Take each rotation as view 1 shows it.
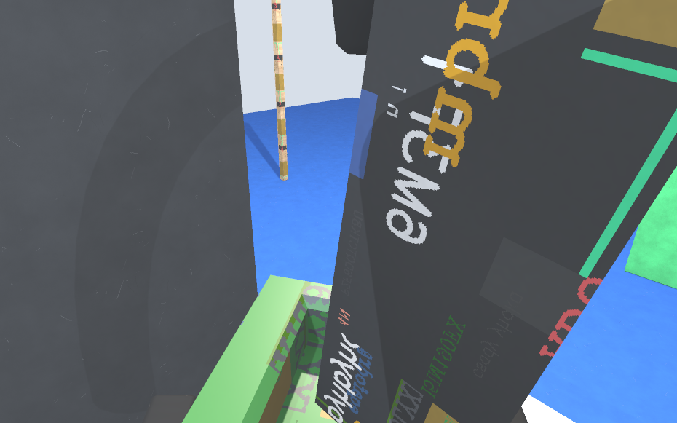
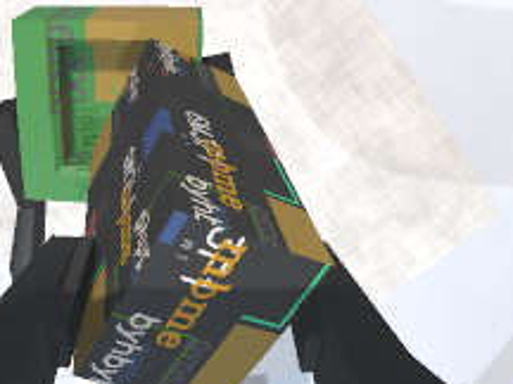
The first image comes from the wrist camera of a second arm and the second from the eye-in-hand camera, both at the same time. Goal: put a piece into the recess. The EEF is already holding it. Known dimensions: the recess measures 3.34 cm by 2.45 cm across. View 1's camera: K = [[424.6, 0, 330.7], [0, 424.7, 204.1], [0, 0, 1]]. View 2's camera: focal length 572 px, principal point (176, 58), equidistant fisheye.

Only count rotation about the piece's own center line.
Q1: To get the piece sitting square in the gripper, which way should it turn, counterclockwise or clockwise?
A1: Counterclockwise
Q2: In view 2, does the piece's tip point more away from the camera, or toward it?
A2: Away
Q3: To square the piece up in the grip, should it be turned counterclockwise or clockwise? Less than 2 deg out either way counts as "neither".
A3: Counterclockwise
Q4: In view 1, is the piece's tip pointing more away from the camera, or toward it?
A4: Away
